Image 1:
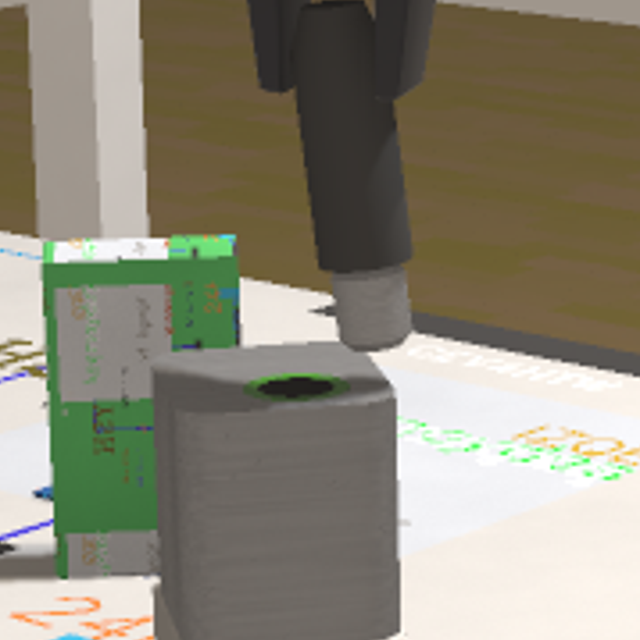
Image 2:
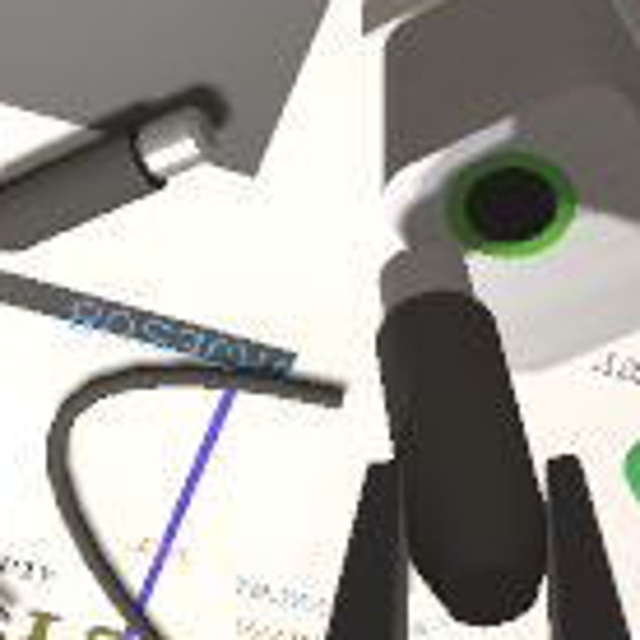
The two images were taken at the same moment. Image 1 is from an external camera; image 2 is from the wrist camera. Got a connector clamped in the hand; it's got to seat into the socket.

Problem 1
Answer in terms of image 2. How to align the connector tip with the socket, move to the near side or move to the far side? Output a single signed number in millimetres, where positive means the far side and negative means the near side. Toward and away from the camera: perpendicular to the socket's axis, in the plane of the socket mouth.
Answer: -5.1

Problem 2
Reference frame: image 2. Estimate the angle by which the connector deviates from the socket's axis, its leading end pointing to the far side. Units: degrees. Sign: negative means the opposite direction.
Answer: 1

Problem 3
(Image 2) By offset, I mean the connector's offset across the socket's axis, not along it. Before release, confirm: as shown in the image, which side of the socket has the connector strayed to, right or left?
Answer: Left

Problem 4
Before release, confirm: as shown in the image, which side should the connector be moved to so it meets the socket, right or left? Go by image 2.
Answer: Right

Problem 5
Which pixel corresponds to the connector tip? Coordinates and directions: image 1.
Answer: [377, 345]

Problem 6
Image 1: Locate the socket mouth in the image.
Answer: [296, 387]

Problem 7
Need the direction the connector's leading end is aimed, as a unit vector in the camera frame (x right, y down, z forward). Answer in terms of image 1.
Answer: [0.12, 0.96, 0.24]

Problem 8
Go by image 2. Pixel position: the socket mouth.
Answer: [510, 206]

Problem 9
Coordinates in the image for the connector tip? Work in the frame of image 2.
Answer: [422, 272]

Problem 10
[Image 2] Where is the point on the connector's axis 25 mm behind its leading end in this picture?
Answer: [449, 398]

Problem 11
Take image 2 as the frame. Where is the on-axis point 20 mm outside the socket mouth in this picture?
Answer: [522, 301]

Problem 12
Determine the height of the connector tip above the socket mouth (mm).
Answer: 6.2

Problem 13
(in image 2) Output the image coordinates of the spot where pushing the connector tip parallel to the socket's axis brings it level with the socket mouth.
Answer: [421, 244]

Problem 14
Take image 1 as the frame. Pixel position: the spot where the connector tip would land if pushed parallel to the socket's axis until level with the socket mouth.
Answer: [378, 382]

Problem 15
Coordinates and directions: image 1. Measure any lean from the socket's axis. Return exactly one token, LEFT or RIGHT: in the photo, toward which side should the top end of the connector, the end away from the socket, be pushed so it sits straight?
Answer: RIGHT

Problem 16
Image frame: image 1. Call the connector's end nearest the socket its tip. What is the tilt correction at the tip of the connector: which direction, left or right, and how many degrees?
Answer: Left, 6°
